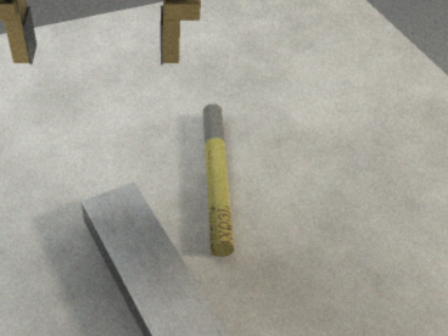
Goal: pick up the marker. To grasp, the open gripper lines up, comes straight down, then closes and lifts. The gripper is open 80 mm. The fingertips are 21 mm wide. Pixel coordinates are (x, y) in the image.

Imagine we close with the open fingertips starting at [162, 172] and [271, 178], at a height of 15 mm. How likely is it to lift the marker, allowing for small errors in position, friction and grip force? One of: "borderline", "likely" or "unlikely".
unlikely
